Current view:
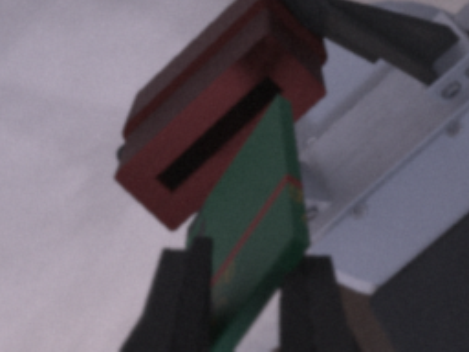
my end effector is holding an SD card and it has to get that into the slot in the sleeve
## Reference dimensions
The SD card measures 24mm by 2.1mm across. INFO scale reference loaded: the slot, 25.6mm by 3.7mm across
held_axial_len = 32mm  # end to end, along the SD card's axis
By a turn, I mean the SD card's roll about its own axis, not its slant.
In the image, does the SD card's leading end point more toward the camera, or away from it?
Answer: Away

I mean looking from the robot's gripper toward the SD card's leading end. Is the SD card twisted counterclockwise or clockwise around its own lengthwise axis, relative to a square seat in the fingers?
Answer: Clockwise

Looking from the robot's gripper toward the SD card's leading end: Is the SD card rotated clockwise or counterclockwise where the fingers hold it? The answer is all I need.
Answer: Clockwise

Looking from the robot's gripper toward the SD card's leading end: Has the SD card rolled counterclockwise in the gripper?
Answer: No
